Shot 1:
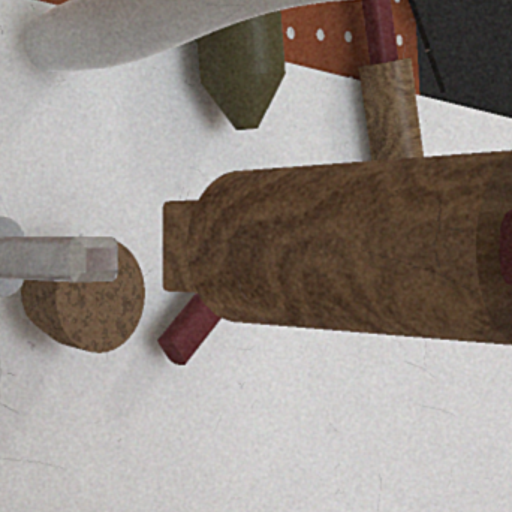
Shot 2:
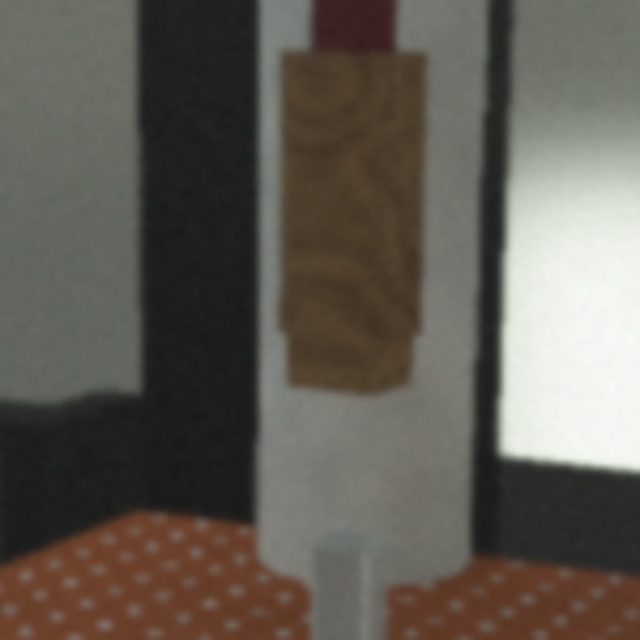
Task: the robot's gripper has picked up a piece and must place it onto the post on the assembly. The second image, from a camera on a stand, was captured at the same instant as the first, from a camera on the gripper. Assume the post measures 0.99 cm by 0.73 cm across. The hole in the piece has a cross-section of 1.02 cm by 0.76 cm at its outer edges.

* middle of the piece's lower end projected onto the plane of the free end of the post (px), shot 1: (97, 246)
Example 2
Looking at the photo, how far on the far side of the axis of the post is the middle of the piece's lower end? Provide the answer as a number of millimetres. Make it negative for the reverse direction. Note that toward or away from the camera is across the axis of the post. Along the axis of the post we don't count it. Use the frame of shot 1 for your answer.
-0.9
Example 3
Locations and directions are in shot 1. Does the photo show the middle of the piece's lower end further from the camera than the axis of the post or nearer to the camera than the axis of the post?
nearer
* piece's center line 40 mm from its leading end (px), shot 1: (457, 247)
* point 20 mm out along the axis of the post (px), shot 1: (189, 261)
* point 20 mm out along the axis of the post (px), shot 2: (351, 403)
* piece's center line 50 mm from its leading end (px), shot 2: (353, 38)
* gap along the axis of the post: 23.0 mm
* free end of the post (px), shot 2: (349, 533)
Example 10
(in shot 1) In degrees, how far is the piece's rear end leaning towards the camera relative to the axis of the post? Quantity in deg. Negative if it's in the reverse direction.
0
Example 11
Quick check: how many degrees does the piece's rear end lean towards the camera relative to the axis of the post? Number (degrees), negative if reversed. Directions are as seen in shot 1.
0
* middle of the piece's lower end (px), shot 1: (199, 246)
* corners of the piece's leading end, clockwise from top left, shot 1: (161, 200), (236, 204), (235, 288), (160, 291)
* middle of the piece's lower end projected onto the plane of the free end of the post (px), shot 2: (347, 537)
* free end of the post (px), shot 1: (101, 259)
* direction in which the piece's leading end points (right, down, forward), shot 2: [-0.01, 0.97, 0.24]
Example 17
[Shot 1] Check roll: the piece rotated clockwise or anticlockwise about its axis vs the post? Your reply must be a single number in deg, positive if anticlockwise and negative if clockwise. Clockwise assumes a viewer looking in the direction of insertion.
0
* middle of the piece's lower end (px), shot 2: (349, 385)
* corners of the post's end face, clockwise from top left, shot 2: (322, 533), (337, 527), (376, 533), (362, 539)
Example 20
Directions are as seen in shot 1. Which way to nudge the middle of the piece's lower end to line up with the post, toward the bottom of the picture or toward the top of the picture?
down
